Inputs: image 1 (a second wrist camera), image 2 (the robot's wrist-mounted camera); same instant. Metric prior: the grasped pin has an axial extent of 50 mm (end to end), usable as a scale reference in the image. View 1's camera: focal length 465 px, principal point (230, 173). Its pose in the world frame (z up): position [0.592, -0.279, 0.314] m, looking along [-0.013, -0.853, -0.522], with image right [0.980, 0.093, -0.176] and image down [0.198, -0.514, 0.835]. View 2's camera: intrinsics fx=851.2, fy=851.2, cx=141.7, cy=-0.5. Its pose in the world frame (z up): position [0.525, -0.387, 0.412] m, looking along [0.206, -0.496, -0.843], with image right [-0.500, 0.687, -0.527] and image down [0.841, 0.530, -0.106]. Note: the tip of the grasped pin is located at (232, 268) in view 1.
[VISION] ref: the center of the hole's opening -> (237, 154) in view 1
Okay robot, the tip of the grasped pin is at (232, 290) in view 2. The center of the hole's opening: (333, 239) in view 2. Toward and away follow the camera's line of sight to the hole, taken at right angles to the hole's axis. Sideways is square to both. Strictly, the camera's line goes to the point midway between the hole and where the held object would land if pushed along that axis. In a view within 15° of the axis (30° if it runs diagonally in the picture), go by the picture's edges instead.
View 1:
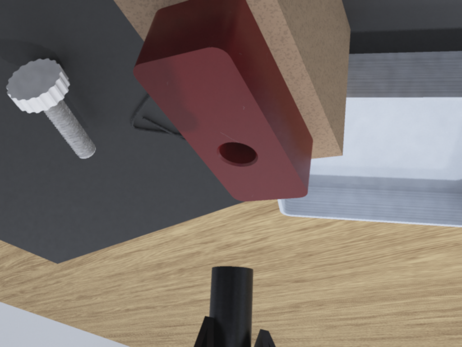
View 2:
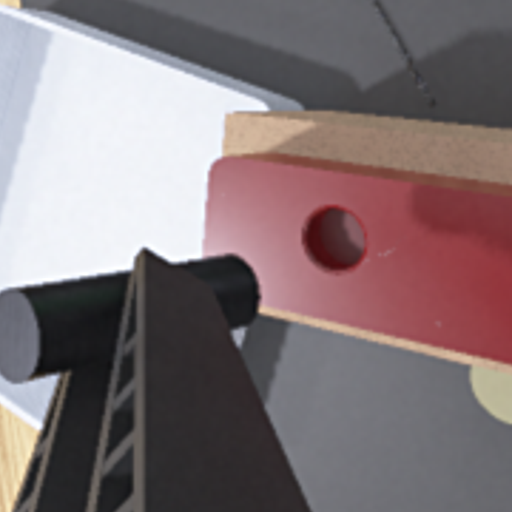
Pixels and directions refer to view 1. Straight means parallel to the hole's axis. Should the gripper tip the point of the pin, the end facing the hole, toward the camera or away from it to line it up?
Away from it
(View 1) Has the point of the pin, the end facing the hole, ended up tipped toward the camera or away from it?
Toward the camera
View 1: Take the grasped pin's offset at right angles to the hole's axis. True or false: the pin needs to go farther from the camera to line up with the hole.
False
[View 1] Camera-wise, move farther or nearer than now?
Nearer
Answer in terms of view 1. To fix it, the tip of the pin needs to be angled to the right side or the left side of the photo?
It needs to be angled to the right side.
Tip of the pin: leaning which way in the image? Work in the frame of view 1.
Left
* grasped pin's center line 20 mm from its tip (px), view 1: (229, 332)
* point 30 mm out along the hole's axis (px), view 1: (222, 225)
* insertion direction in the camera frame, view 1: [0.18, -0.83, 0.52]
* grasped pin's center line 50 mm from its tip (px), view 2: (14, 335)
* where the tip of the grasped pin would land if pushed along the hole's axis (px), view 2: (315, 256)
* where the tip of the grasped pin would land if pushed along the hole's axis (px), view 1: (252, 159)
